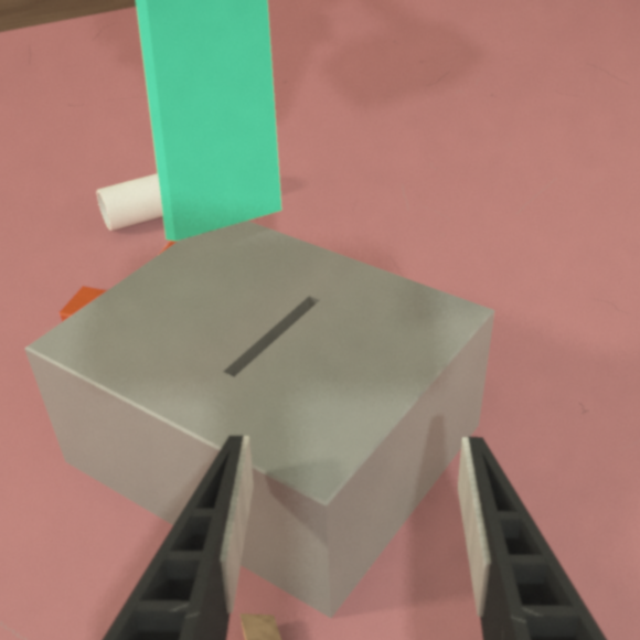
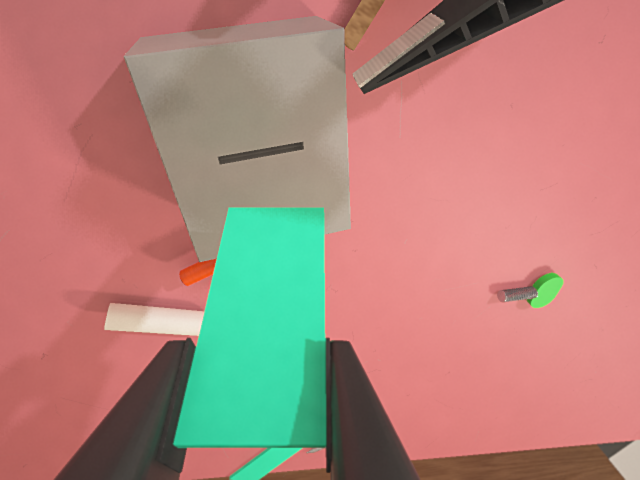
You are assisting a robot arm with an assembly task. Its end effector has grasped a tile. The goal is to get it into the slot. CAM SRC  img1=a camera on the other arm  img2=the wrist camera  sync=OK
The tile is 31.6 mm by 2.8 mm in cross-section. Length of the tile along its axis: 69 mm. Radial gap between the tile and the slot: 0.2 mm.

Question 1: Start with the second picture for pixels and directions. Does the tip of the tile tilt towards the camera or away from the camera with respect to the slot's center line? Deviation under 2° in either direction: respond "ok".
towards
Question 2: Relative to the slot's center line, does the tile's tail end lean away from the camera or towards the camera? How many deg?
11° away
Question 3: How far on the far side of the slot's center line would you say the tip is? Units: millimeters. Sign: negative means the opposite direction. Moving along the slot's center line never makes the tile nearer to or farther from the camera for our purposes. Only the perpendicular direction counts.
+10
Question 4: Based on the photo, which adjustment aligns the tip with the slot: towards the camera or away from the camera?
towards
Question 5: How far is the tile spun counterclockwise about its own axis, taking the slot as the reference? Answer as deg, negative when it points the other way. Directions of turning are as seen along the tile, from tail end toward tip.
-3
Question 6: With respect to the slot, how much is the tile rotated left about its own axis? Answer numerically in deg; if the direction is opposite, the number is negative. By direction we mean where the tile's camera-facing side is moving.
-3
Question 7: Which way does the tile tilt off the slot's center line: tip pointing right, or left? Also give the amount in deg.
16° right
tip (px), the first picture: (227, 224)
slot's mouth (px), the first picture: (273, 334)
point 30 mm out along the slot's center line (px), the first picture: (262, 217)
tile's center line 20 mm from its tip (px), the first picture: (217, 124)
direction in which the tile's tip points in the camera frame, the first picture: [0.04, 0.91, 0.40]
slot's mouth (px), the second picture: (261, 153)
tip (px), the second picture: (276, 210)
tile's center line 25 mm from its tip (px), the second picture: (270, 271)
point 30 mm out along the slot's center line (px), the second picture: (274, 191)
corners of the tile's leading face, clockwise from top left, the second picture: (228, 207), (324, 207), (324, 212), (230, 212)
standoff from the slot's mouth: 25 mm
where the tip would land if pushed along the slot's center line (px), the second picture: (266, 176)
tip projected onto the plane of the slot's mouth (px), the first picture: (239, 320)
